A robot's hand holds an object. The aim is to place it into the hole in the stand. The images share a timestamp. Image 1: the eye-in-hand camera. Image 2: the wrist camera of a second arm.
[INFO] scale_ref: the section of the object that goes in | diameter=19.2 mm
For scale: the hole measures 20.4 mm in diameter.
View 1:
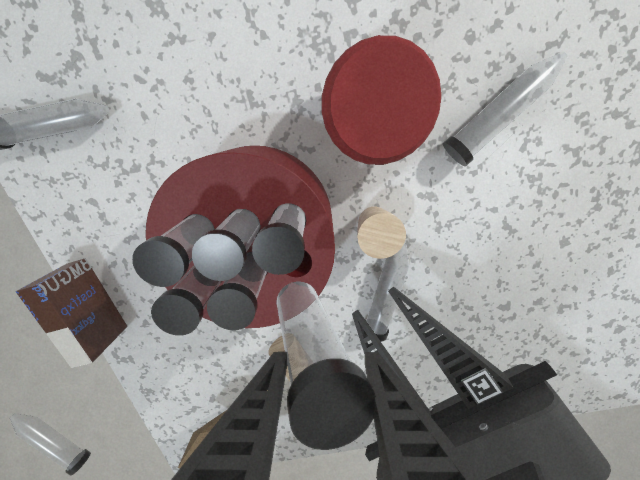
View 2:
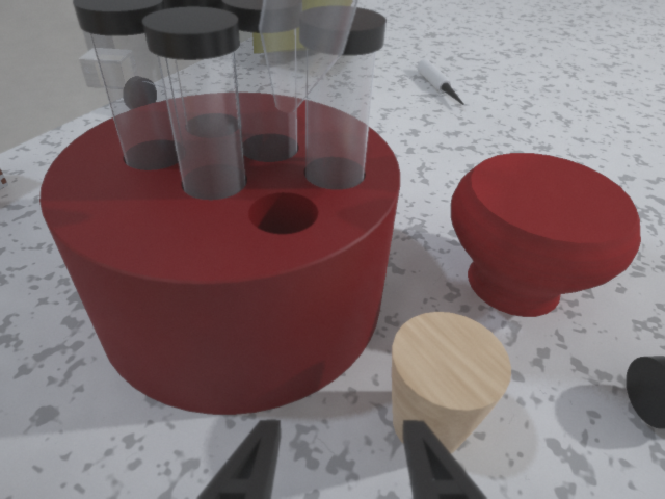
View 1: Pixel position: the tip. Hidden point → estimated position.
(292, 287)

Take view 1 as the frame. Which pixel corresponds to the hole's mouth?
(295, 262)

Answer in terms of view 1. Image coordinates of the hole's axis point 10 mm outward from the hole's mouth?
(294, 269)

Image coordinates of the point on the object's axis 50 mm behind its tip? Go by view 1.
(309, 338)

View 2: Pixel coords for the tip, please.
(285, 107)

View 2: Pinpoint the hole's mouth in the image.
(283, 212)

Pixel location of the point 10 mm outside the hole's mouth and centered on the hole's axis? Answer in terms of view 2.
(282, 183)

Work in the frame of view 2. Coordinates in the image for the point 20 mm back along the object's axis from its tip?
(304, 26)

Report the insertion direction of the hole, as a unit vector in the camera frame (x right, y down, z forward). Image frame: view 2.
[-0.04, 0.75, 0.66]

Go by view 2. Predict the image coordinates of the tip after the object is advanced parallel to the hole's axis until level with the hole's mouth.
(288, 212)

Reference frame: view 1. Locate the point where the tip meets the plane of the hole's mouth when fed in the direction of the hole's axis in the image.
(297, 261)

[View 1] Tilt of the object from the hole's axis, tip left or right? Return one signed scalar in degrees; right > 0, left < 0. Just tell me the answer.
-10.8

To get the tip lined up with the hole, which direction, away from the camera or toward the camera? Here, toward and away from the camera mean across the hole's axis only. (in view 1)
away

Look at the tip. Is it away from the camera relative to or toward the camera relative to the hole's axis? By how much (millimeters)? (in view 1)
toward, 1.0 mm

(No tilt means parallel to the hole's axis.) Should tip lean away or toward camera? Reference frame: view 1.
toward

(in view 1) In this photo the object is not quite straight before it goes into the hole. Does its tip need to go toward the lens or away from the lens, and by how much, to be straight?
Toward the lens, 9.2°

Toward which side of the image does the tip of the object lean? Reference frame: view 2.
Left

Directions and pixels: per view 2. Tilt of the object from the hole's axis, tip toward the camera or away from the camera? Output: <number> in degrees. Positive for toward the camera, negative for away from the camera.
-4.1

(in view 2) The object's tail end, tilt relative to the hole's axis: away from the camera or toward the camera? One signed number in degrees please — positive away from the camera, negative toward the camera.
-4.1

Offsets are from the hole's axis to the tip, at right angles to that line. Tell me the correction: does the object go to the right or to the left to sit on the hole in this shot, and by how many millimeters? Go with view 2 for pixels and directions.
To the left, 1.3 millimeters
